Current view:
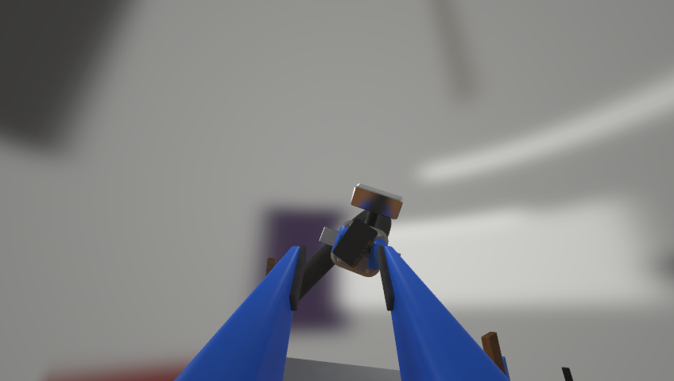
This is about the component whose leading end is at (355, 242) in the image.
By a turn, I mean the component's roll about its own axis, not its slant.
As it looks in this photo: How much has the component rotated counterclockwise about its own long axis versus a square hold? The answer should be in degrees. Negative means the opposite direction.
-15
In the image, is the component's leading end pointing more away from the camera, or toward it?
Toward
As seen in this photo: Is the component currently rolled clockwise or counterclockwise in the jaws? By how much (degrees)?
Clockwise, 15 deg
